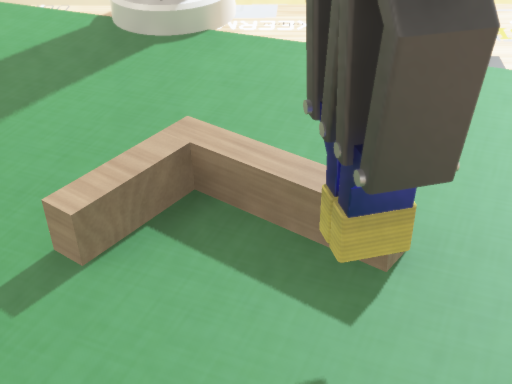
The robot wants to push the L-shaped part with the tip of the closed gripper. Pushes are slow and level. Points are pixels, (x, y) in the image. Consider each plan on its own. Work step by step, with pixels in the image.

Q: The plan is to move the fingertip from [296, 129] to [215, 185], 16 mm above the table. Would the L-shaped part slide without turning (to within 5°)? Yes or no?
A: Center of mass: [221, 189]
The line of the push goes through the center of mass.
That leaves almost no lever to turn it.
Answer: Yes

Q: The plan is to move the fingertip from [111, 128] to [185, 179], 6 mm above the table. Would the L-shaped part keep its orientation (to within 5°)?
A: Center of mass: [221, 189]
Looking along the push, its line passes 1 mm right of the center of mass.
That leaves almost no lever to turn it.
Answer: Yes
